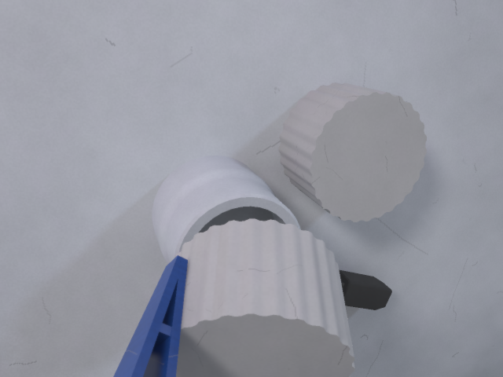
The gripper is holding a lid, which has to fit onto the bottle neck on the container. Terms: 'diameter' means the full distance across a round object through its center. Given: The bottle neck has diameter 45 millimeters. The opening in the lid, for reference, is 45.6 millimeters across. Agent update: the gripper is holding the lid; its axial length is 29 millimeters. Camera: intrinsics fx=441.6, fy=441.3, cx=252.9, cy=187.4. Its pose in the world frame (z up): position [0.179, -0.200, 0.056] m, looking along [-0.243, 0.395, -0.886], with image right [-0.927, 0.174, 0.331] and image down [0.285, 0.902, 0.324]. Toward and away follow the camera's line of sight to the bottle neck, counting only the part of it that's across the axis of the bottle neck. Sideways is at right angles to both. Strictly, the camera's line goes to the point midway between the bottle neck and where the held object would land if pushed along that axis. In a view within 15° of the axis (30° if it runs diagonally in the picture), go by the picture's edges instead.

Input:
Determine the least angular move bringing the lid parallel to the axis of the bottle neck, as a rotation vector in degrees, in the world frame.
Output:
[17, -22, 0]
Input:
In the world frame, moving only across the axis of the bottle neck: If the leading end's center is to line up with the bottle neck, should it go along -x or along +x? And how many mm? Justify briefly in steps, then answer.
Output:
Move right ≈ 0.0 mm, along [-0.95, -0.31, 0.00]
Move to the far side ≈ 0.2 mm, along [-0.31, 0.95, 0.00]
x: 0.0 × -0.95 + 0.2 × -0.31 = -0.1 mm
Final answer: -x, 0.1 mm
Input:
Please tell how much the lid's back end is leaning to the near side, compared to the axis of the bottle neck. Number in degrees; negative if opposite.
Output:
-10
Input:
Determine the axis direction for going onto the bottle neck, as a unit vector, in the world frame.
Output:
[0.00, 0.00, -1.00]
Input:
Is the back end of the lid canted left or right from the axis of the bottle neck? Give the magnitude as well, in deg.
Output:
Left, 26 deg
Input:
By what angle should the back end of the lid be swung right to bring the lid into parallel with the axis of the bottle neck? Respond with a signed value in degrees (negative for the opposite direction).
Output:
+26
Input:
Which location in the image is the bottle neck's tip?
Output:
(242, 258)
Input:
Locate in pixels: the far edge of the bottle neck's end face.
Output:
(270, 301)
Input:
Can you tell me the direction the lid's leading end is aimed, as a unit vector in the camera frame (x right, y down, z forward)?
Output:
[0.01, -0.65, 0.76]
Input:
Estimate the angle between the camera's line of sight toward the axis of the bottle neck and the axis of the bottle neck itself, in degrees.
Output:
34 deg
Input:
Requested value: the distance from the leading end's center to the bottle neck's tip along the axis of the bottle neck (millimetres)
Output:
13.0 mm
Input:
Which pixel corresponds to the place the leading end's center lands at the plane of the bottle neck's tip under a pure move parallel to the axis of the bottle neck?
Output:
(241, 258)
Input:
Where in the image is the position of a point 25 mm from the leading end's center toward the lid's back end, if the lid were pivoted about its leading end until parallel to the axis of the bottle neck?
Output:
(288, 327)
